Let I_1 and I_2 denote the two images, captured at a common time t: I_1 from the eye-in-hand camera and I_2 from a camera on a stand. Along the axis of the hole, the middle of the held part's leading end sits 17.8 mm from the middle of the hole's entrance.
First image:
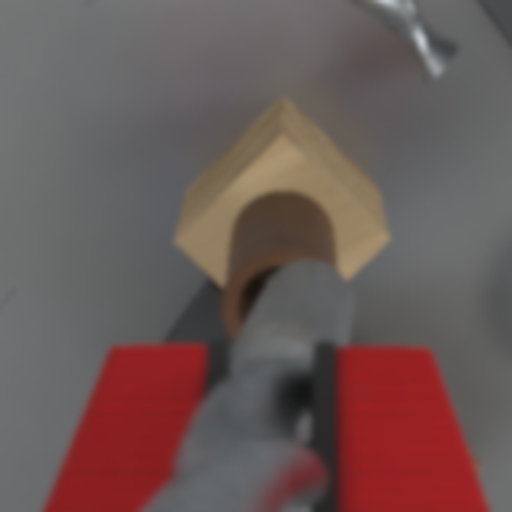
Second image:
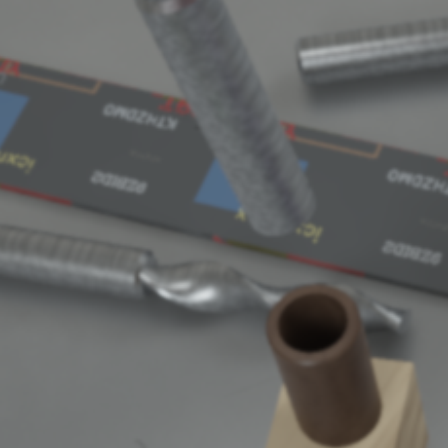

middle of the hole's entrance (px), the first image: [282, 307]
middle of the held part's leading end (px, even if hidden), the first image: [308, 304]
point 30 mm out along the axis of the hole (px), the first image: [281, 410]
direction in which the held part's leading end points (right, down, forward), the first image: [0.01, 0.04, 1.00]
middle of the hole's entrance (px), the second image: [312, 322]
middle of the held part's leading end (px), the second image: [284, 214]
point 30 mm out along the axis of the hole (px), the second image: [276, 202]
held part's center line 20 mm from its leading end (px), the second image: [234, 112]
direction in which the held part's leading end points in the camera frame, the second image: [0.20, 0.56, 0.81]
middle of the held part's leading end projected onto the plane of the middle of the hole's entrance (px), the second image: [305, 283]
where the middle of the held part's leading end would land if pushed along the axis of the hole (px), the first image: [306, 253]
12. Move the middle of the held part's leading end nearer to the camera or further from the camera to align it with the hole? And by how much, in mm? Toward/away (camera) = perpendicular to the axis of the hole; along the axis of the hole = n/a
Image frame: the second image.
7.4 mm nearer
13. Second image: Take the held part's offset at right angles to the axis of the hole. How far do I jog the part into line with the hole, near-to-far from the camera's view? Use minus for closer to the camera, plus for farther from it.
-7.4 mm
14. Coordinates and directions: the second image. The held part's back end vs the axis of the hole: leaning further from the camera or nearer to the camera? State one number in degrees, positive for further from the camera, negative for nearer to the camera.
9
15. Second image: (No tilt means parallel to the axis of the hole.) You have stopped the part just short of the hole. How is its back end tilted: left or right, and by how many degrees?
Left, 7°
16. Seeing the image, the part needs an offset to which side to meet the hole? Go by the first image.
The left
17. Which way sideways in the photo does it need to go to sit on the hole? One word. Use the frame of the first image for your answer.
left
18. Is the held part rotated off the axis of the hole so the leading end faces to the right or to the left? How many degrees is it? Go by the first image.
4 degrees right
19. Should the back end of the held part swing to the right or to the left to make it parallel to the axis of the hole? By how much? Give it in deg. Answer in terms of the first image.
4 degrees right
